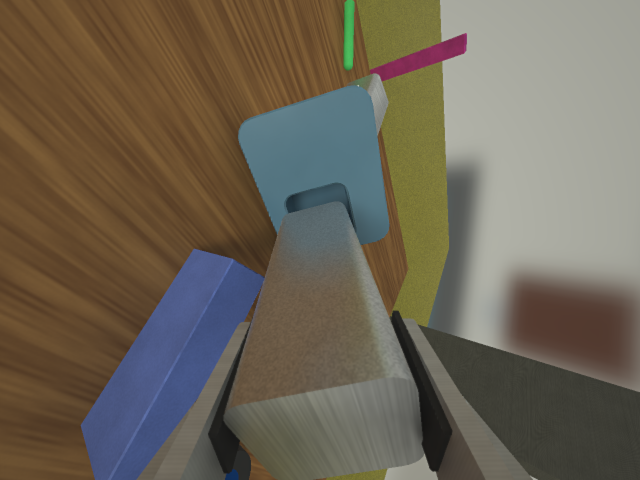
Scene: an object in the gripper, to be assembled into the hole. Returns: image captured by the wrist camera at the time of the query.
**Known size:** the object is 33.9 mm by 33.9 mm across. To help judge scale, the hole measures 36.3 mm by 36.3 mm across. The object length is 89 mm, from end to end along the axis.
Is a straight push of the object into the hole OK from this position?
Not yet. Swing the object's rear end 2.1° to the far side, pivoting on its tip. Move the object 1 mm right and 2 mm to the near side. Then guide it straight in.
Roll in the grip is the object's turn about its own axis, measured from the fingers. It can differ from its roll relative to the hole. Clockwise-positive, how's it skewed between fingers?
-12.7°
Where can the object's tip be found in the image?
(319, 236)
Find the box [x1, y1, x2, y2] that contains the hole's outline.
[282, 181, 356, 250]
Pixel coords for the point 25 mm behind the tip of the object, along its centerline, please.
(321, 261)
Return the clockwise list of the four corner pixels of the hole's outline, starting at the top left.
(282, 198), (344, 181), (356, 236), (301, 250)
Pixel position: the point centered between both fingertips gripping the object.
(326, 328)
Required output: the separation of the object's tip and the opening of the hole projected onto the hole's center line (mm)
18
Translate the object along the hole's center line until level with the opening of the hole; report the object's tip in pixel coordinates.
(319, 222)
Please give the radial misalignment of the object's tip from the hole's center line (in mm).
3
